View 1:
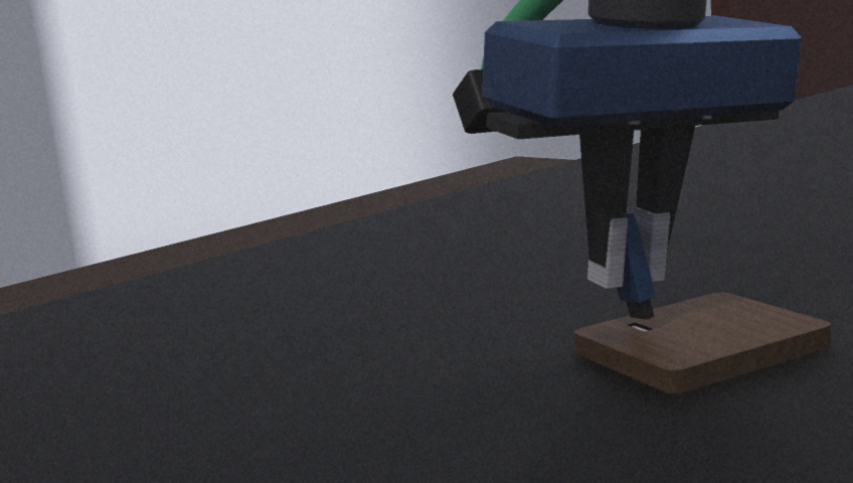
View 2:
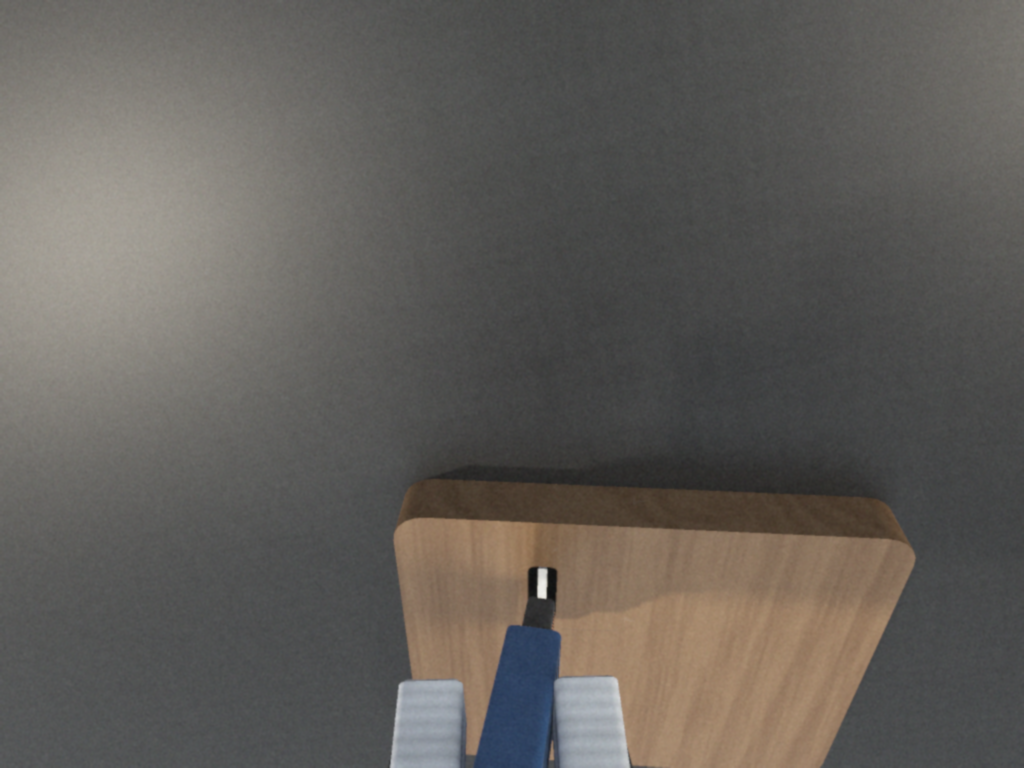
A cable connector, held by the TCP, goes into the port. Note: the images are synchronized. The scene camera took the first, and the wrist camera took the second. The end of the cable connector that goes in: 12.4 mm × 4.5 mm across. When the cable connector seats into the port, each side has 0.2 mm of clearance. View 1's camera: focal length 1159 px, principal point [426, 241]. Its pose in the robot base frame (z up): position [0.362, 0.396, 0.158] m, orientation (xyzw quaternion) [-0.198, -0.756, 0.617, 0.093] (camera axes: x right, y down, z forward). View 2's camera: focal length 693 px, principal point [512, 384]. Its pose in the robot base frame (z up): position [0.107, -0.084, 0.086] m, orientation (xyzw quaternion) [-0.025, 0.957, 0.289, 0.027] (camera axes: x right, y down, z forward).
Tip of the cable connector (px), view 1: [642, 317]
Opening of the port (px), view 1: [639, 326]
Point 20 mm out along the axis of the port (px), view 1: [636, 280]
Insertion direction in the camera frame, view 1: [0.10, 0.97, 0.22]
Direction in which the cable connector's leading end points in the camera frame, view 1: [0.26, 0.96, 0.14]
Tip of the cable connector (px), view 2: [540, 625]
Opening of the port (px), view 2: [542, 593]
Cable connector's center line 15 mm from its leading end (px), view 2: [525, 702]
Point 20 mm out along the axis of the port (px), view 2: [537, 705]
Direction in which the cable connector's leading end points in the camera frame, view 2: [0.17, -0.42, 0.89]
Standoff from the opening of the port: 4.8 mm
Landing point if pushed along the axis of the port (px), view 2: [541, 602]
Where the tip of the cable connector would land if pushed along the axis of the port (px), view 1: [642, 328]
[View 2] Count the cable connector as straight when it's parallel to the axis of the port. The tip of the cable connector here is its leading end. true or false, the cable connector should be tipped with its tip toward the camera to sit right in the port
true
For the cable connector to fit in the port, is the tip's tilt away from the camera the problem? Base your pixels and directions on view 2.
Yes
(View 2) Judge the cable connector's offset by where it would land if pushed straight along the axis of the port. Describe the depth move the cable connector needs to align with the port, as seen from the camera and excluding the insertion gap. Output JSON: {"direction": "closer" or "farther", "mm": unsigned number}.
{"direction": "closer", "mm": 2.2}
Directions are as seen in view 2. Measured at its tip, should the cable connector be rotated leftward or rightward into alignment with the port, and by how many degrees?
Leftward, 6°
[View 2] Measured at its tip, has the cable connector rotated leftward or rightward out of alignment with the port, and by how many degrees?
Rightward, 6°
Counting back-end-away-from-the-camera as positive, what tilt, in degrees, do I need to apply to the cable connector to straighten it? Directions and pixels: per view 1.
-3 degrees
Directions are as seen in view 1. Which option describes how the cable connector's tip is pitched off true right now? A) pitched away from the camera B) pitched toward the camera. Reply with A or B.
B
